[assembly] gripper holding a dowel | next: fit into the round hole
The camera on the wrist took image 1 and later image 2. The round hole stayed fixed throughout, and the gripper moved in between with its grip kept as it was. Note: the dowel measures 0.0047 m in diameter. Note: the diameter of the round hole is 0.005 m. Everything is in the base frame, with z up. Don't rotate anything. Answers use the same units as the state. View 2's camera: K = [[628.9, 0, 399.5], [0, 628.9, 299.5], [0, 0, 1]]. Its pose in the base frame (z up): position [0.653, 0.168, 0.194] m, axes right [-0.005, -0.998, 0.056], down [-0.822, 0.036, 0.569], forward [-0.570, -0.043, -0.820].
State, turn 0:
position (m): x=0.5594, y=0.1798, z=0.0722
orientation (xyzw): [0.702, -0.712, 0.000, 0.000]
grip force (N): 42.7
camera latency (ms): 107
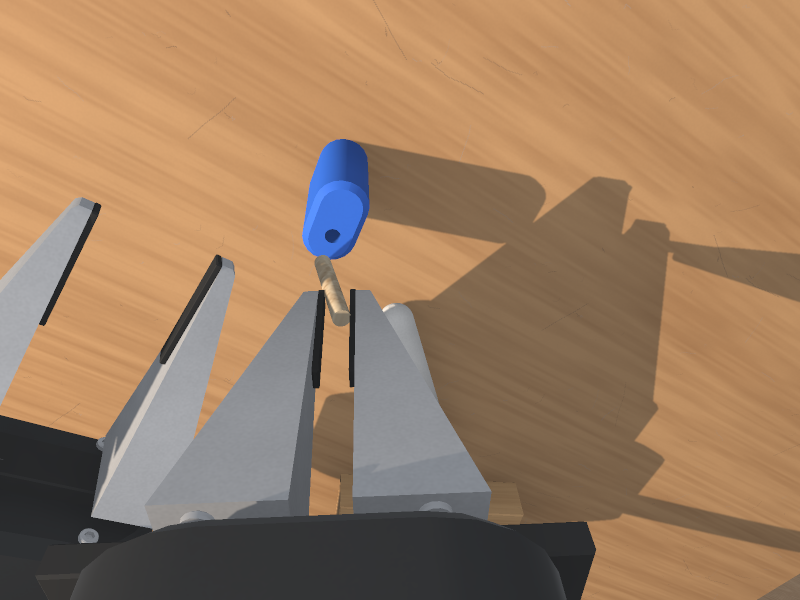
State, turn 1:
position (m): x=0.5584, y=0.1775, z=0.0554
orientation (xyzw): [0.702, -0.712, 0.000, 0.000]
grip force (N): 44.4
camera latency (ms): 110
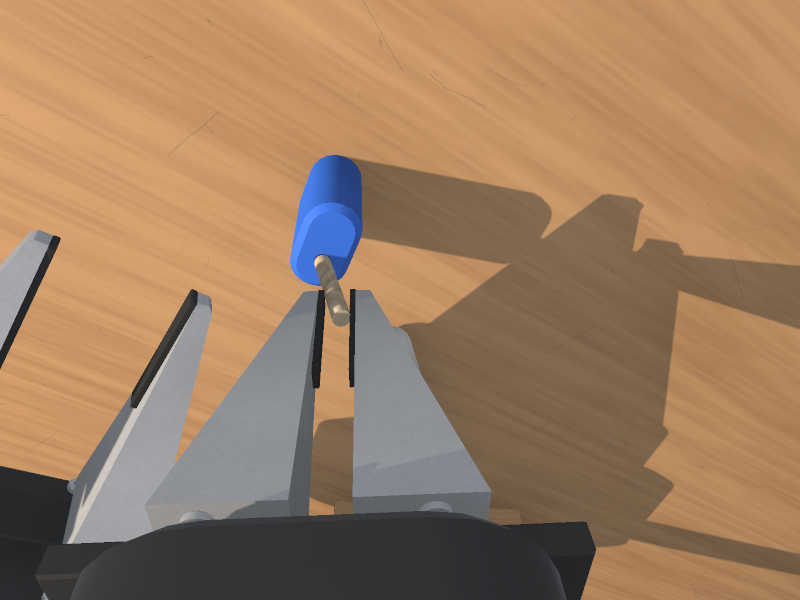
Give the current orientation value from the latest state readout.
[0.702, -0.712, 0.000, 0.000]
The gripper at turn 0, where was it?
x=0.5594, y=0.1798, z=0.0722
